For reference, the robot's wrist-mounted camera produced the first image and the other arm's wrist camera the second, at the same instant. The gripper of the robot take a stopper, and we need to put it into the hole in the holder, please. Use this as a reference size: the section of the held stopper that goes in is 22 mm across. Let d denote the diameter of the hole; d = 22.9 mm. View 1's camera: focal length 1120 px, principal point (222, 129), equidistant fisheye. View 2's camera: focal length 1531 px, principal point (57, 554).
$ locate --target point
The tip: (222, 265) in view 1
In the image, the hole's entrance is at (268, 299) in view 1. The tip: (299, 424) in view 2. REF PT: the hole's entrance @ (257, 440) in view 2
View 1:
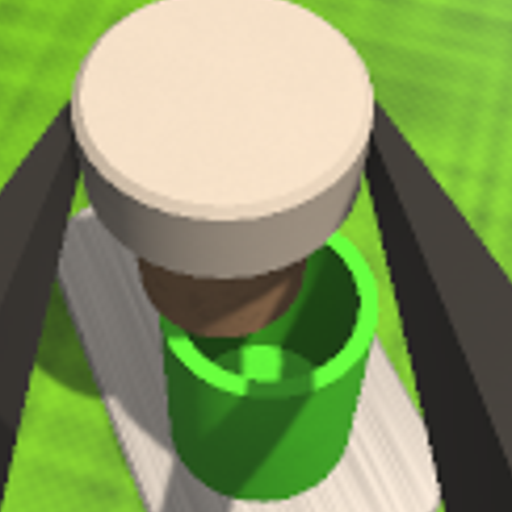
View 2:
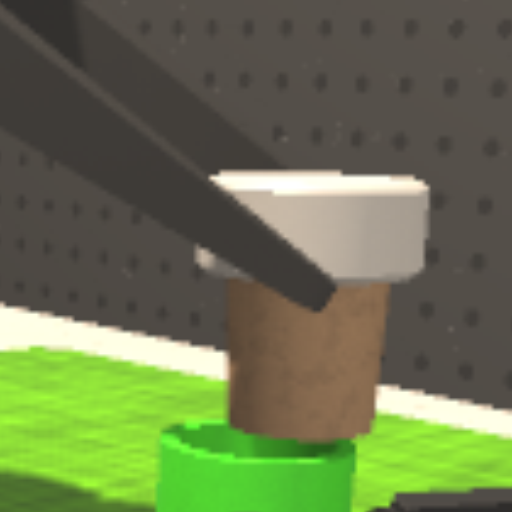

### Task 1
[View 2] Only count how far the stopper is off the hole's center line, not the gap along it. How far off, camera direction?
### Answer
4.2 mm too far from the camera.
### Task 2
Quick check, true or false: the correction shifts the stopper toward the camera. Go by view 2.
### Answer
True
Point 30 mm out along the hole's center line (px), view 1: (278, 150)
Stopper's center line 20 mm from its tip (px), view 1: (222, 171)
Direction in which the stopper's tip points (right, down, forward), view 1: [0.00, 0.62, 0.78]
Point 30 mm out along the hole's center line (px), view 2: (274, 223)
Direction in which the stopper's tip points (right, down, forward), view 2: [-0.01, 0.96, 0.29]
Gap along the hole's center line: 1.7 mm
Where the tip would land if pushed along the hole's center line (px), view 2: (298, 436)
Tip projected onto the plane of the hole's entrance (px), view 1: (222, 272)
